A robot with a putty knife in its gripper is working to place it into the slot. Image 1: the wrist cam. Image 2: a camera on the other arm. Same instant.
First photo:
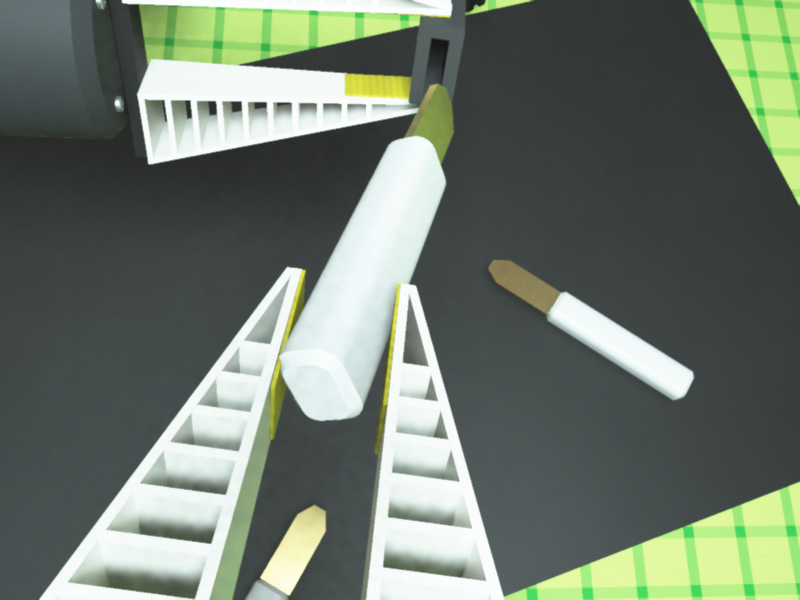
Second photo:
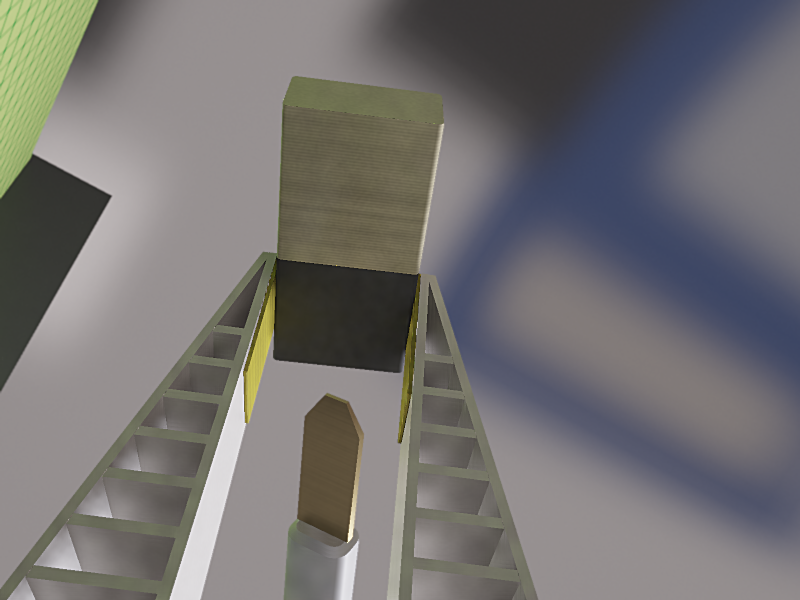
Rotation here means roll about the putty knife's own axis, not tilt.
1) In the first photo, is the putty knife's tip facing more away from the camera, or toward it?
Away
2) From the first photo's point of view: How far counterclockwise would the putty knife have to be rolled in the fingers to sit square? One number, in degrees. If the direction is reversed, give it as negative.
-27
